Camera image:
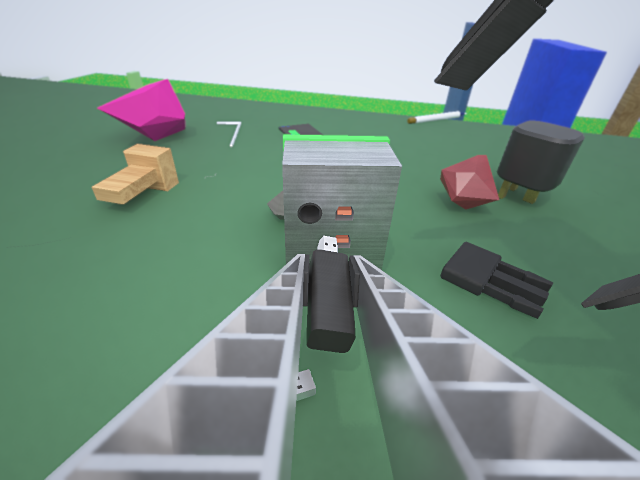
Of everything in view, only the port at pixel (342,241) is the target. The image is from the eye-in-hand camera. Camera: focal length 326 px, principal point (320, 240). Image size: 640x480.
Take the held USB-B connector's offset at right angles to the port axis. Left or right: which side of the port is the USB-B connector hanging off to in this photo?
left

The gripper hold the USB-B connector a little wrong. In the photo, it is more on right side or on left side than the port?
Left side

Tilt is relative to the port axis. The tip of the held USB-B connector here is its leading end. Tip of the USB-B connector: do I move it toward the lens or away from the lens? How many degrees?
Away from the lens, 1.8°

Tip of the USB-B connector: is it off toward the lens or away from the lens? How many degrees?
Toward the lens, 1.8°

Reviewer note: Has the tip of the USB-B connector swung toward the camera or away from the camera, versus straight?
The tip has swung 1.8° toward the camera.

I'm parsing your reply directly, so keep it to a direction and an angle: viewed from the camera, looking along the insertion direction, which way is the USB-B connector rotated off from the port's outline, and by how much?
clockwise 11.0°

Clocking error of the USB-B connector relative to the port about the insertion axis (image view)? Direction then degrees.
CW 11.0 deg

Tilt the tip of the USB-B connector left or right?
Left

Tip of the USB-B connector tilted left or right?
Right

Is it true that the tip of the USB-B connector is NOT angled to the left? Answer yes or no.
yes

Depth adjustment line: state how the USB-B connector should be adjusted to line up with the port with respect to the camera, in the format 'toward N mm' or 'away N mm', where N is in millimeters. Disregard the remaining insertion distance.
away 8.7 mm

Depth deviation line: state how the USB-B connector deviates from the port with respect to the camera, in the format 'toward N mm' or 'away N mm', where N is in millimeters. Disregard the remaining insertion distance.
toward 8.7 mm

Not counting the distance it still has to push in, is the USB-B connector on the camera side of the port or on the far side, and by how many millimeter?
On the camera side, 8.7 mm.
